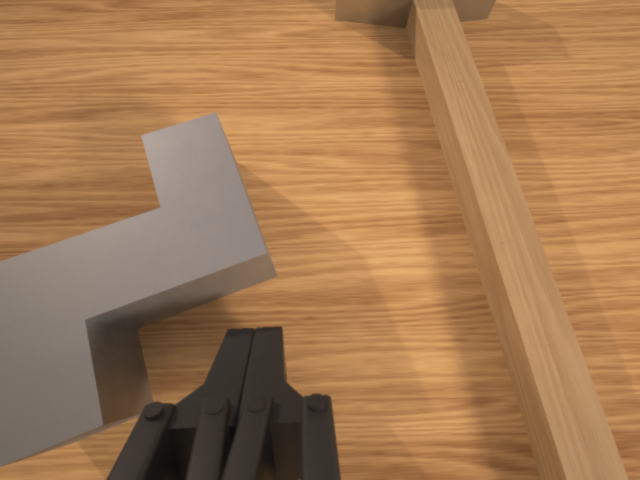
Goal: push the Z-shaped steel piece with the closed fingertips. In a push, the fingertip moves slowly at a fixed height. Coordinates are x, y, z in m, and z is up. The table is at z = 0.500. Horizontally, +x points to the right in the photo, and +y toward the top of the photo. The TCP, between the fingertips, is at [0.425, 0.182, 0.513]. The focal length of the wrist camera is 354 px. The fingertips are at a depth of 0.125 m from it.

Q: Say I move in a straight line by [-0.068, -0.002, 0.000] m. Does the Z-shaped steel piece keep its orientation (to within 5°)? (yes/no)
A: no

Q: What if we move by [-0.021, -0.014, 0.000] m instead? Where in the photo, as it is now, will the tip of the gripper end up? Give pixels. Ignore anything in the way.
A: [192, 394]
